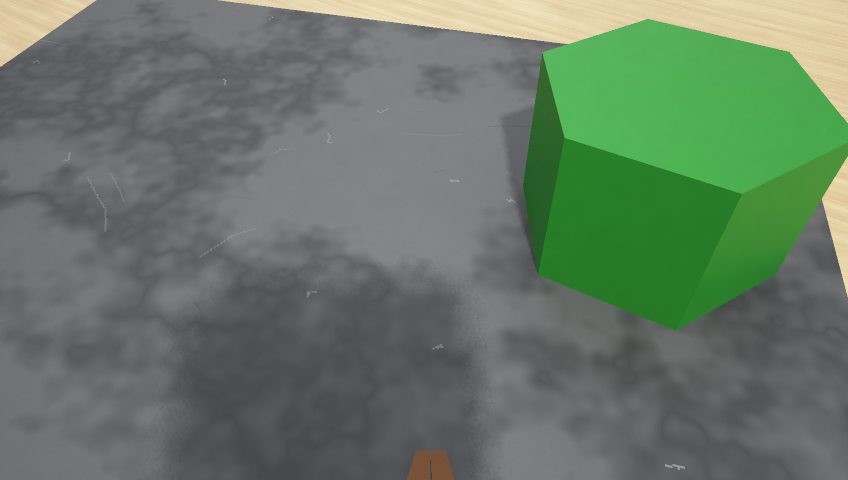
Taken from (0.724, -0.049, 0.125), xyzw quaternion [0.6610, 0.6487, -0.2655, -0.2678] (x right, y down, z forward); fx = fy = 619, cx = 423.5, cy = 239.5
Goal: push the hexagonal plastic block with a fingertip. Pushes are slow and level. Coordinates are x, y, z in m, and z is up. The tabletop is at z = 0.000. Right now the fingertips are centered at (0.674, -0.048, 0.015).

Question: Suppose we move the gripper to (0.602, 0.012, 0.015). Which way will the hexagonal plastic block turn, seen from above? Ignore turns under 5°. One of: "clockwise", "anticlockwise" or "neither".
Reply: neither
